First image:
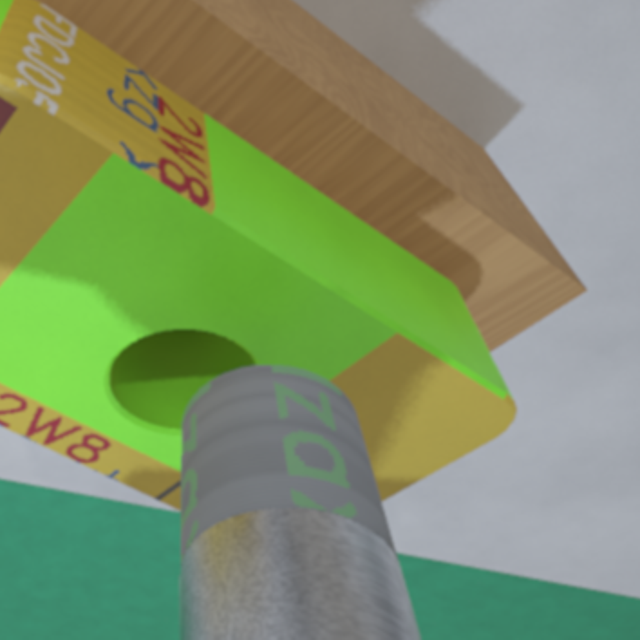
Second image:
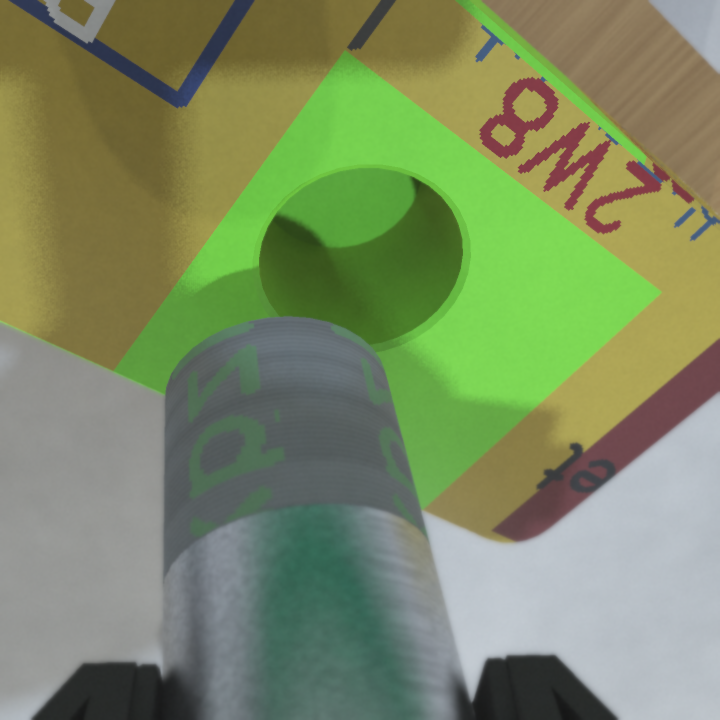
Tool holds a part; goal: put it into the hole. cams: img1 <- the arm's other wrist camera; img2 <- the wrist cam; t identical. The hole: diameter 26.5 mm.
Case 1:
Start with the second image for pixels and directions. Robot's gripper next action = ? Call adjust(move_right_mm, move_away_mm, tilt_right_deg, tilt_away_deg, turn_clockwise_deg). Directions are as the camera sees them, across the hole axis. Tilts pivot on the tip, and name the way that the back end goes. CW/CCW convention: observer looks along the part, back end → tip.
adjust(12.8, -6.6, -1, -7, 0)
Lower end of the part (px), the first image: [268, 429]
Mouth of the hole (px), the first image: [183, 385]
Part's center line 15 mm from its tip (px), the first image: [279, 514]
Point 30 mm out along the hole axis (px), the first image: [190, 552]
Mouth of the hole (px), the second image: [363, 267]
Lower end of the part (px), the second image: [278, 396]
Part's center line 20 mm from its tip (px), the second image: [296, 543]
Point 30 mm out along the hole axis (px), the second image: [403, 426]
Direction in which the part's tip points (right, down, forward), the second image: [-0.16, -0.70, 0.69]
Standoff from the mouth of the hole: 14.8 mm
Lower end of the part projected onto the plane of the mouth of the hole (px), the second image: [272, 324]
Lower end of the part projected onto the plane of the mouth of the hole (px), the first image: [256, 355]
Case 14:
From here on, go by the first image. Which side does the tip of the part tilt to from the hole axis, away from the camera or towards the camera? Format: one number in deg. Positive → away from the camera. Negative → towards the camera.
7.4
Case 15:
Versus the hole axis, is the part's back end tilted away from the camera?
No
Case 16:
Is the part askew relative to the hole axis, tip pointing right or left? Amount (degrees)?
1.4° right
